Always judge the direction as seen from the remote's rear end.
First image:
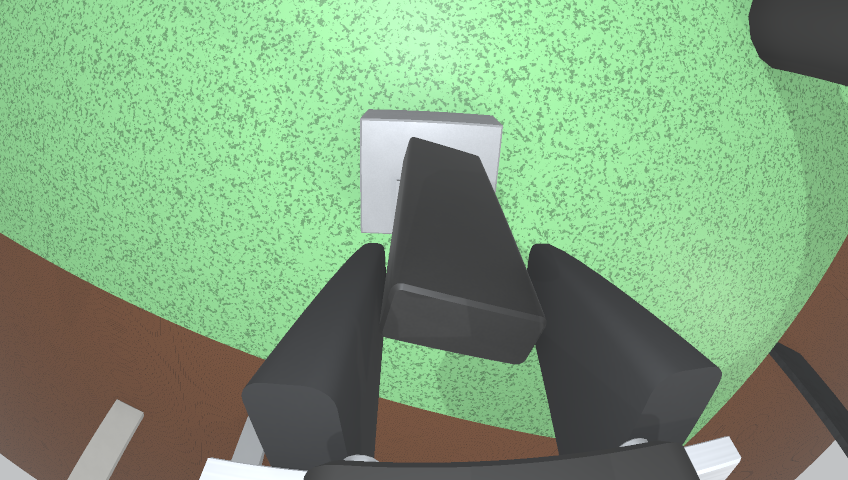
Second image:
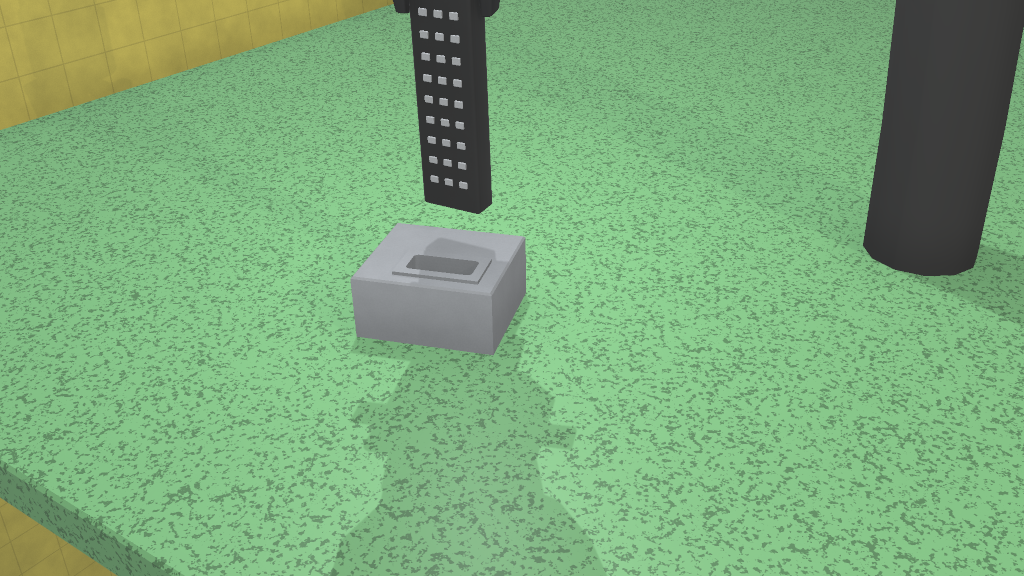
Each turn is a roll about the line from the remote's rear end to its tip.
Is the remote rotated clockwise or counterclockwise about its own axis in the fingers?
clockwise

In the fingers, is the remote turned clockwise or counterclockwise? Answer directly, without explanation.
clockwise
